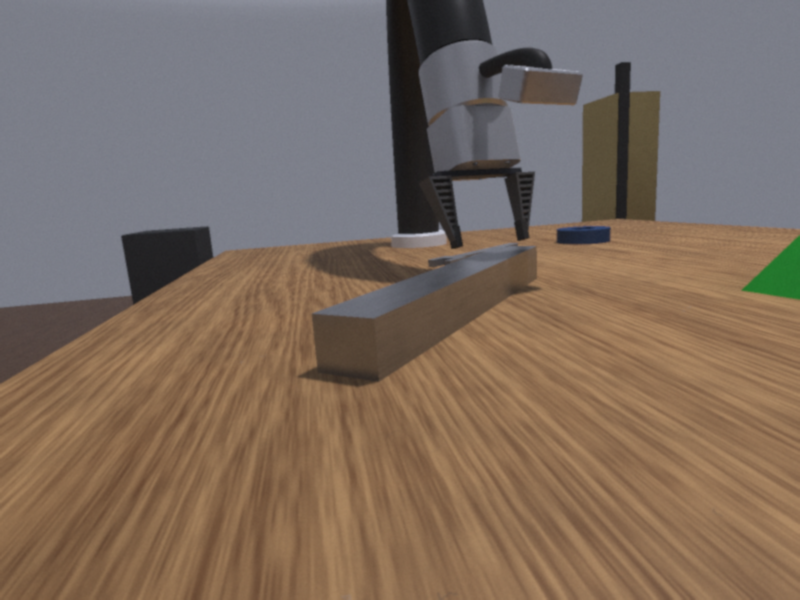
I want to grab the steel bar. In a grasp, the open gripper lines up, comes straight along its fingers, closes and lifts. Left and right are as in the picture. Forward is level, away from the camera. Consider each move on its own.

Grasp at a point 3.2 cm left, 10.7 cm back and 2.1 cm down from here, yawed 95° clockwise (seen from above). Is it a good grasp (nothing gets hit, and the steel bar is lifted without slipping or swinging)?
No

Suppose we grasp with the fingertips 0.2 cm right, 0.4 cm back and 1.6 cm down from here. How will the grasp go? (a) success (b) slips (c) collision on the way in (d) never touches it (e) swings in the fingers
b
